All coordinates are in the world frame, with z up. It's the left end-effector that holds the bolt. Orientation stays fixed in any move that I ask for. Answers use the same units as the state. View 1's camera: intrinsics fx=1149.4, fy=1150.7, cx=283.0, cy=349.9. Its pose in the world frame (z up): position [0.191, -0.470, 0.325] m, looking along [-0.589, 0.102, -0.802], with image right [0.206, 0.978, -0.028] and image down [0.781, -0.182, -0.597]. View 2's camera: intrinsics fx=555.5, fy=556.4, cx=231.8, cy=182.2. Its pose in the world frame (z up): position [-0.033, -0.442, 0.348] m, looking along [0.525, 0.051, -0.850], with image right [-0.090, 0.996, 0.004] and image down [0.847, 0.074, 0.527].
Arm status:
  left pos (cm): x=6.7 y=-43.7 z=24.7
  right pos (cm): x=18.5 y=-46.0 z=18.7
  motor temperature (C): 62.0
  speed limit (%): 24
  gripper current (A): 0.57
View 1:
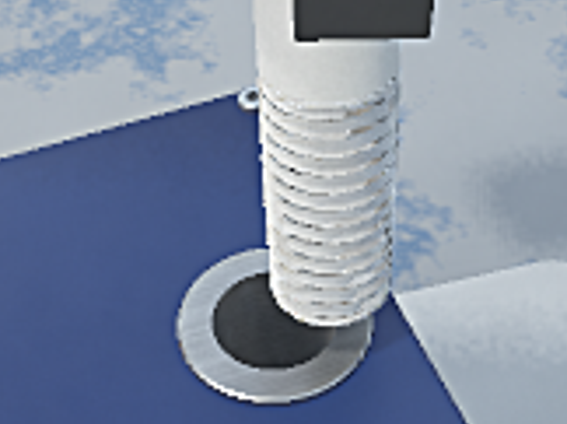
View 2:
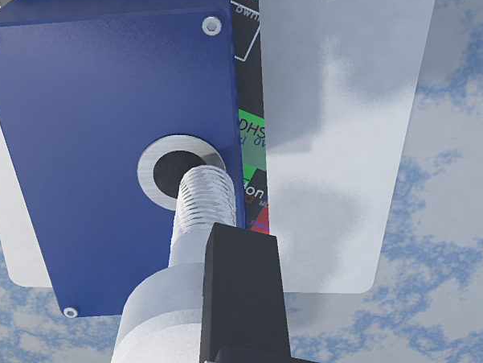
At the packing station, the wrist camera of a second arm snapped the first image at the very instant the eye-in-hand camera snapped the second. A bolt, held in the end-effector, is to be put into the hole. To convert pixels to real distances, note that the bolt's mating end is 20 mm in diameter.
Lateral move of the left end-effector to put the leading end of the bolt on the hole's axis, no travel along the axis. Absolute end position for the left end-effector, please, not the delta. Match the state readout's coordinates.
x=6.6 y=-44.7 z=24.7

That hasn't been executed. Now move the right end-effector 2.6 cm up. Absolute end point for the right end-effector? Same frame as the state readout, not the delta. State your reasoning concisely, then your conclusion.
Now at x=18.5 y=-46.0 z=18.7
Move by x=0.0 y=0.0 z=2.6
x: 18.5 + 0.0 = 18.5
y: -46.0 + 0.0 = -46.0
z: 18.7 + 2.6 = 21.3
Answer: x=18.5 y=-46.0 z=21.3
